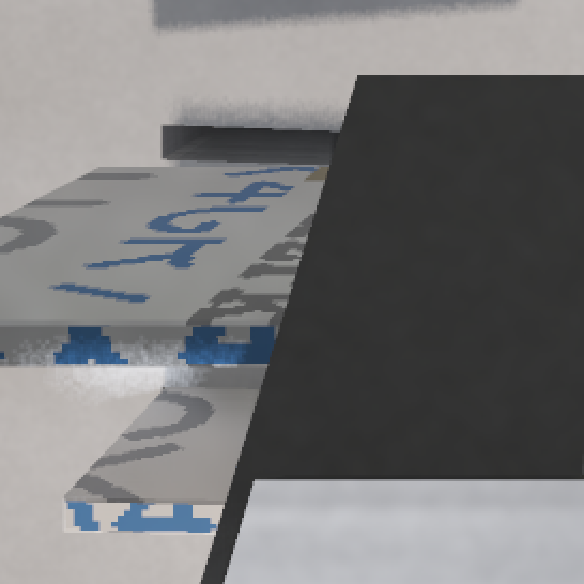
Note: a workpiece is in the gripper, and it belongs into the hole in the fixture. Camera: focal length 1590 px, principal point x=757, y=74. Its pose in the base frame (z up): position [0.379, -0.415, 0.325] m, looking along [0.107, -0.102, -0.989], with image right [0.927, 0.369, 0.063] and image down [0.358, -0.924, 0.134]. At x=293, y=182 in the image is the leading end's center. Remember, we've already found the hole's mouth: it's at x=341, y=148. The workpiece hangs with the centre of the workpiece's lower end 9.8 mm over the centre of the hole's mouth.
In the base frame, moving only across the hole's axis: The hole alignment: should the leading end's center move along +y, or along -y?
+y

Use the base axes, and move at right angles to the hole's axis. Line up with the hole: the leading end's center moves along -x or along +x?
+x

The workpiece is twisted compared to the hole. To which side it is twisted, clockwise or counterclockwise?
Counterclockwise
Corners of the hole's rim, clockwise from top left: x=161, y=124, x=519, y=137, x=518, y=172, x=161, y=159
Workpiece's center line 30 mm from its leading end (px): x=97, y=330

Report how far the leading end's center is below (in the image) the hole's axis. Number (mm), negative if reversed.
0

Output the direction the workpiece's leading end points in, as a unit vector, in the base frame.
[0.05, 0.04, -1.00]

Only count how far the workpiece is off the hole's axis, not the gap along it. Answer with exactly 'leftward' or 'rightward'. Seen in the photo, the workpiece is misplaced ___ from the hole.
leftward

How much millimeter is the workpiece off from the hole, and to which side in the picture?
1 mm to the left

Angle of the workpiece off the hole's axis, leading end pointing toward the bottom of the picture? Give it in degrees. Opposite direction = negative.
-1

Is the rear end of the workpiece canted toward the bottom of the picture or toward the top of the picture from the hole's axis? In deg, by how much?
Down, 1°
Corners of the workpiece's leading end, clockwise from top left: x=101, y=166, x=483, y=166, x=484, y=198, x=103, y=198
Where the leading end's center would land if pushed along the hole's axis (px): x=325, y=153
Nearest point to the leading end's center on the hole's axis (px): x=311, y=176

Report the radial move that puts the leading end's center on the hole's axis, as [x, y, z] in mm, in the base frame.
[0.9, 0.7, 0.0]
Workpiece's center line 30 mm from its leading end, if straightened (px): x=140, y=318
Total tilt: 4°
